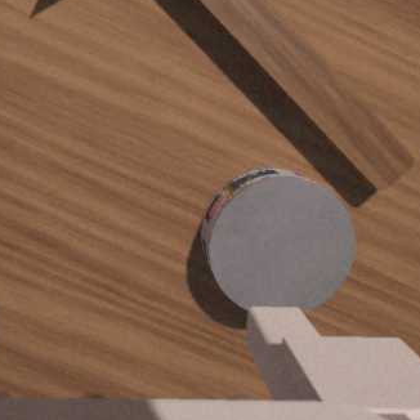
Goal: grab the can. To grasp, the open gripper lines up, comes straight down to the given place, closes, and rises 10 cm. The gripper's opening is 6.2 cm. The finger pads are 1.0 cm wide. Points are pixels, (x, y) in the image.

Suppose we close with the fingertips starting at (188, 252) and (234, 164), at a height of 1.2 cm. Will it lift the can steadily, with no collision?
No
